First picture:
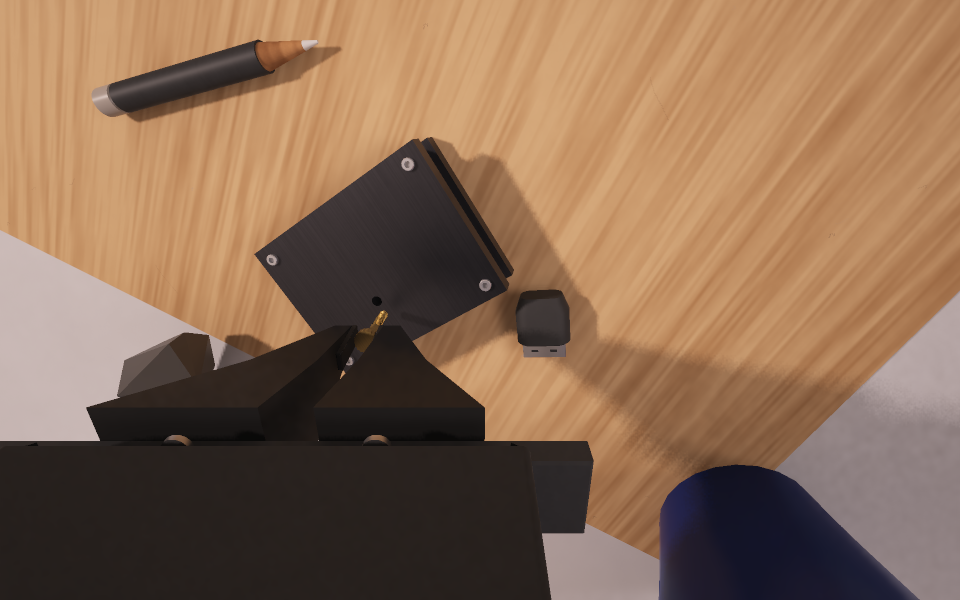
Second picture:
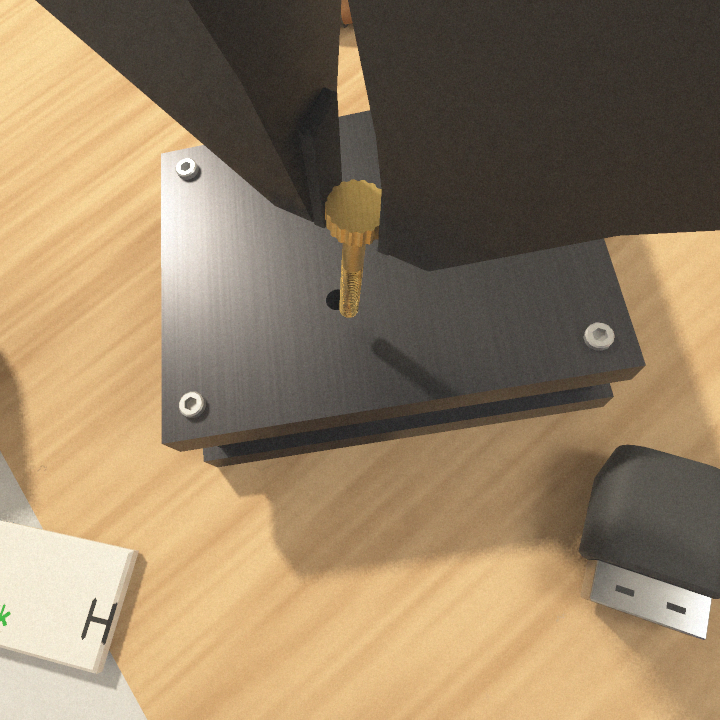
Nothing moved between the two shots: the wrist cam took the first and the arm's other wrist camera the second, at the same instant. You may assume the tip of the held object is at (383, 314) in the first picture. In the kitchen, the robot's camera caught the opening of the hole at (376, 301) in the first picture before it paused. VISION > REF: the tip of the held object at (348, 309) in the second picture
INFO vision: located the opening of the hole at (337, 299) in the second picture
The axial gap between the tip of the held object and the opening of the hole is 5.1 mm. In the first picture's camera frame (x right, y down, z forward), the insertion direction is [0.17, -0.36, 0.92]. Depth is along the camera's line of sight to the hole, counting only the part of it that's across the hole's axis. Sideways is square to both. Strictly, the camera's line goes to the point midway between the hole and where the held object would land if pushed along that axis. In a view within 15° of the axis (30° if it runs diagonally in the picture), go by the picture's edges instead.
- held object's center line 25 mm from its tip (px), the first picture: (366, 340)
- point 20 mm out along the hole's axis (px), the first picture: (353, 323)
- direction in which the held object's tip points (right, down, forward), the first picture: [0.00, -0.28, 0.96]
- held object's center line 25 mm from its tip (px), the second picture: (356, 214)
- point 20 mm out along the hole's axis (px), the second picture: (311, 234)
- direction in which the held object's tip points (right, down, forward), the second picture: [-0.05, 0.35, 0.94]
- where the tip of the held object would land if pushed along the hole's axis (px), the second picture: (353, 322)
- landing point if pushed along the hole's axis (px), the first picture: (388, 308)
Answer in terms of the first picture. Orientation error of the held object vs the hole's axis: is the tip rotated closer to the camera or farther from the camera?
farther
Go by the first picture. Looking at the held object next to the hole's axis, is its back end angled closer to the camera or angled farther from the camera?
closer
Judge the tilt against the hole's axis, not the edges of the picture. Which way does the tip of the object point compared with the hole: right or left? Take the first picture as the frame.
Left
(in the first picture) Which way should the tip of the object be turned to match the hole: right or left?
Right
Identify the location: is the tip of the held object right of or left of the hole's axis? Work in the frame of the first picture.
right
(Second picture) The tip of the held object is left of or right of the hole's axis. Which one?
right
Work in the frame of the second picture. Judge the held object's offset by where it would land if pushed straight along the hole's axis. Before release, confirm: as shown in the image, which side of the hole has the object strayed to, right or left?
Right
